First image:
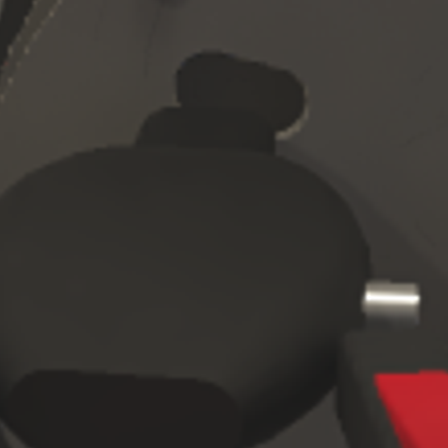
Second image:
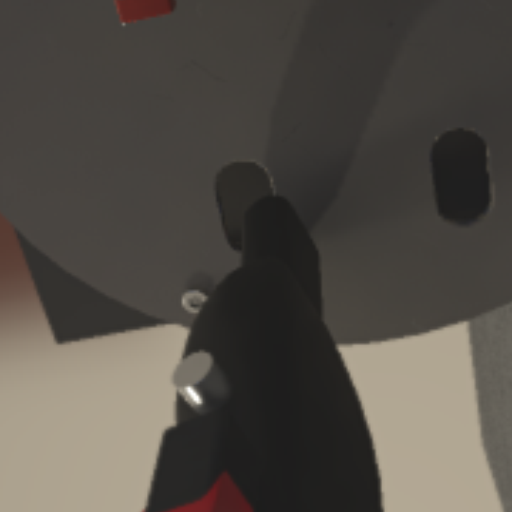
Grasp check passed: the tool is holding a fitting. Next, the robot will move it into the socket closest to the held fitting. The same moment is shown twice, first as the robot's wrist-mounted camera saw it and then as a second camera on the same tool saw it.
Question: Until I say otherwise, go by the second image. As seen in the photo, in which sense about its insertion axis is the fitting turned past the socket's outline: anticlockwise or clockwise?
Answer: anticlockwise

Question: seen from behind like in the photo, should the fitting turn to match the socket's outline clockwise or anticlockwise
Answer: clockwise

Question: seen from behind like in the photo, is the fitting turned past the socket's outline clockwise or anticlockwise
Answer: anticlockwise

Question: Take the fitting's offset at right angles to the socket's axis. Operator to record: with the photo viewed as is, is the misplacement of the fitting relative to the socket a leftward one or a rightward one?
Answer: Rightward

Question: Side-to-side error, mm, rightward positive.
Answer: 6.5 mm

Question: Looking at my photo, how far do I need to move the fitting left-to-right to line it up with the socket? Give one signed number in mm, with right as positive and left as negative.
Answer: -6.5 mm

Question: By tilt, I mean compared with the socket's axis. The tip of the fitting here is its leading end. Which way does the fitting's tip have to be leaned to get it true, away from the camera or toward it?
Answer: Away

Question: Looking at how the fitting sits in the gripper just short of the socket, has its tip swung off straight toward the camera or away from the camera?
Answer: Its tip has swung 10° toward the camera.

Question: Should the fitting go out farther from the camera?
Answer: No

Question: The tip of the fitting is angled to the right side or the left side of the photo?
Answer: It is angled to the left side.

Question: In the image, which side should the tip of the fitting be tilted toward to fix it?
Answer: Right
